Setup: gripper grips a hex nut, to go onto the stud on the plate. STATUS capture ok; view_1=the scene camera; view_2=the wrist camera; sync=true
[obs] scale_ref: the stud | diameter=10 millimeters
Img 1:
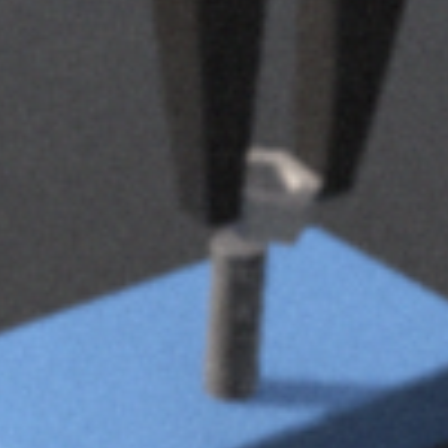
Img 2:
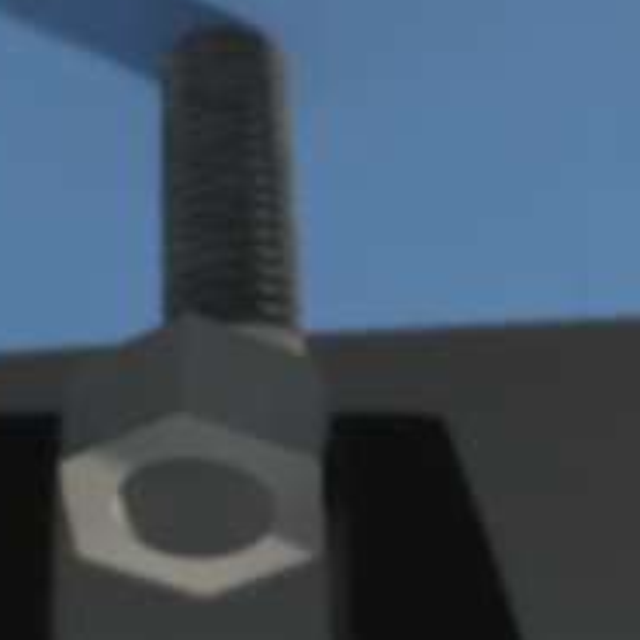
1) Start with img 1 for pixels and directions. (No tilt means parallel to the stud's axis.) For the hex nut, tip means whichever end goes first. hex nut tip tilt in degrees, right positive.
-9

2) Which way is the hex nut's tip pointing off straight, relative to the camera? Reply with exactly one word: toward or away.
away

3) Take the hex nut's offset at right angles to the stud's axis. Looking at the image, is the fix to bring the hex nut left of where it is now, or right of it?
The fix is to bring it left.
